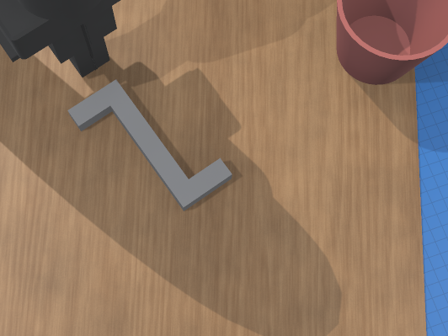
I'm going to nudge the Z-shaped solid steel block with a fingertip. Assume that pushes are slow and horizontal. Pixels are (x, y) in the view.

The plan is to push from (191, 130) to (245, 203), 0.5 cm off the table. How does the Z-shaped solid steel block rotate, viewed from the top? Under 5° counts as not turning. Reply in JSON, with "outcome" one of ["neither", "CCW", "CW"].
{"outcome": "CW"}
